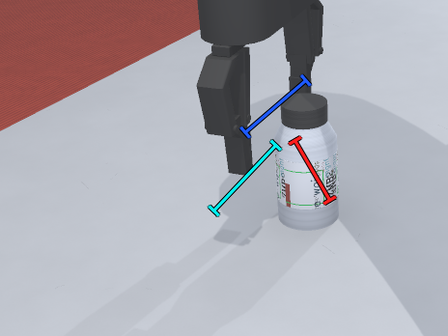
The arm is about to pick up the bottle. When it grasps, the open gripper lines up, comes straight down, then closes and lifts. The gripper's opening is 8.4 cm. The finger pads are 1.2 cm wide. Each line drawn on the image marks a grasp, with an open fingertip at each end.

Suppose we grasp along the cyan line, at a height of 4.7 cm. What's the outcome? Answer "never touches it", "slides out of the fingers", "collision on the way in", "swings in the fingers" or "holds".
collision on the way in
